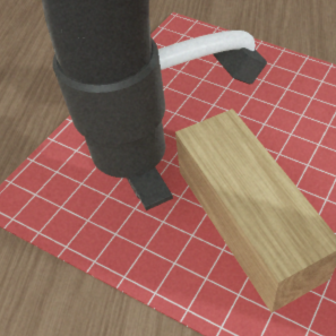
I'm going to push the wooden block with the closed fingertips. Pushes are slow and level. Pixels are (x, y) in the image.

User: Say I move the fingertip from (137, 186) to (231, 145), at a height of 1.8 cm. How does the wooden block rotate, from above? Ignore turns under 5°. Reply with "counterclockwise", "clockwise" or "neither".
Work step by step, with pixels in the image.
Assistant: In the image, it goes mostly right.
The center of mass is at (250, 204). Projected to the push's height, it's at (250, 210).
The push's line passes above the center of mass.
Pushing right, above the center of mass, turns it clockwise.
Answer: clockwise
